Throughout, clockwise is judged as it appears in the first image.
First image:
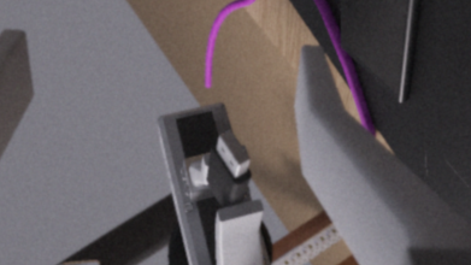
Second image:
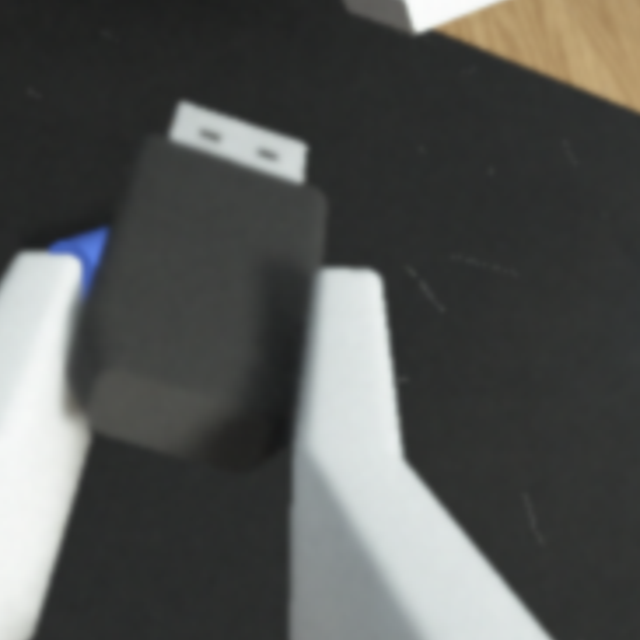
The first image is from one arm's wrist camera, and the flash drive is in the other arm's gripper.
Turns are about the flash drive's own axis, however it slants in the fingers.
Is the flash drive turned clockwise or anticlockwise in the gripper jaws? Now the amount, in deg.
anticlockwise, 17°

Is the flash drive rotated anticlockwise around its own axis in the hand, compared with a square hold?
yes
